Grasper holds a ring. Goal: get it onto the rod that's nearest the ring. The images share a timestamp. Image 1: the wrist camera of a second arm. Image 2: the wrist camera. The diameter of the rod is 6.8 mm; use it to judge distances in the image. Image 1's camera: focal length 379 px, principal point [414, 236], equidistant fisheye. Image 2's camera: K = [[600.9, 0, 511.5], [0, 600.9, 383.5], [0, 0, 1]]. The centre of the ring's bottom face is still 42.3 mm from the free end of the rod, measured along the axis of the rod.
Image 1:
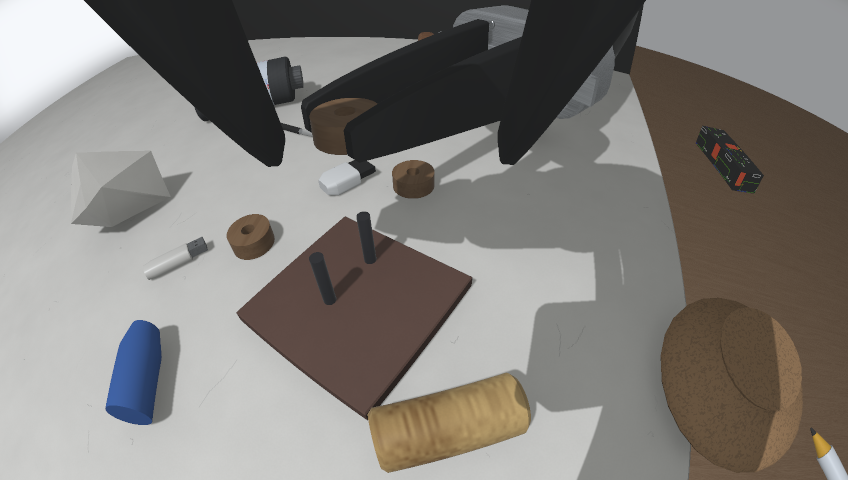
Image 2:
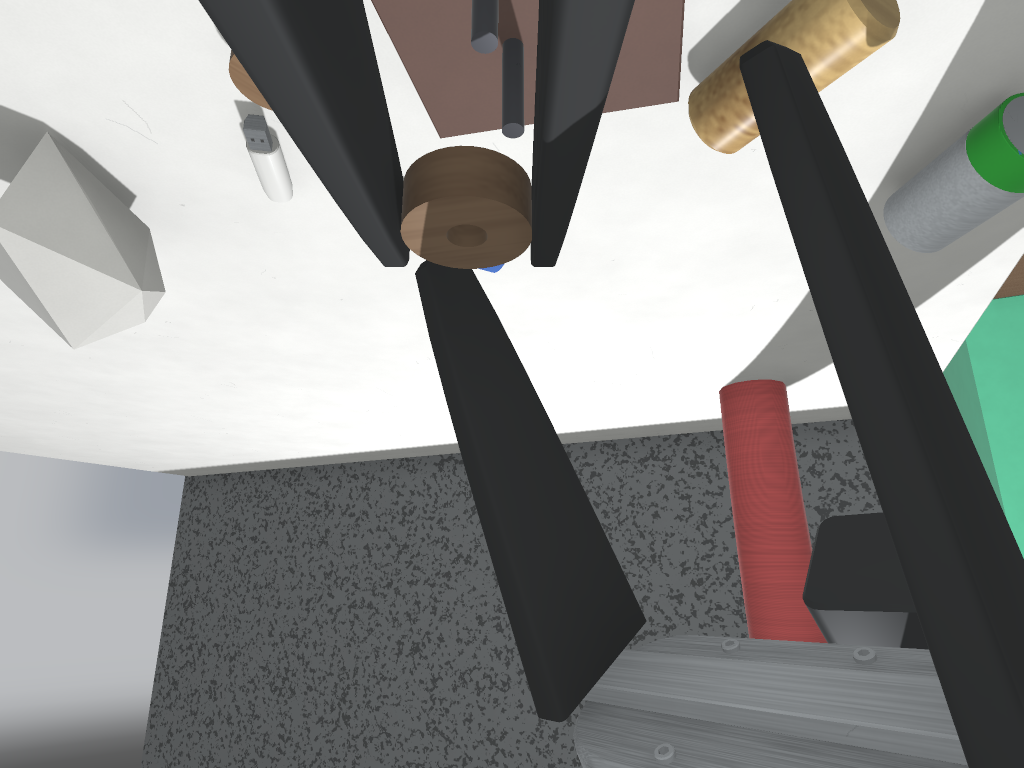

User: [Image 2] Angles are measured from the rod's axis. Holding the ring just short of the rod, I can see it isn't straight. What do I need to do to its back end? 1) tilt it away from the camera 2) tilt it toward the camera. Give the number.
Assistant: 1
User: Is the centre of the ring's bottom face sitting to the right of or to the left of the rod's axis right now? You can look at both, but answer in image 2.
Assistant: left
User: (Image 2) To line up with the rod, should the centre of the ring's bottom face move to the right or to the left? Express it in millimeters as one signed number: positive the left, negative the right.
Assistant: -3.3
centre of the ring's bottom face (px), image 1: [347, 137]
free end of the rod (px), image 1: [363, 215]
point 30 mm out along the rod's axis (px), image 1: [355, 164]
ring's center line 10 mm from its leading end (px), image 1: [345, 116]
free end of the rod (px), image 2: [484, 42]
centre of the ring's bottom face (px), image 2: [467, 188]
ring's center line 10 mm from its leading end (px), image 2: [467, 226]
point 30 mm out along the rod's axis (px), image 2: [482, 144]
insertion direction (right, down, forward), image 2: [0.00, -0.96, 0.28]
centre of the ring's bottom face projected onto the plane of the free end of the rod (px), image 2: [471, 42]
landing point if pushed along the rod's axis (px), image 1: [359, 212]
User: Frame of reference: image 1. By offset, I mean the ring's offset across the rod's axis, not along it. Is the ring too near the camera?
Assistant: No
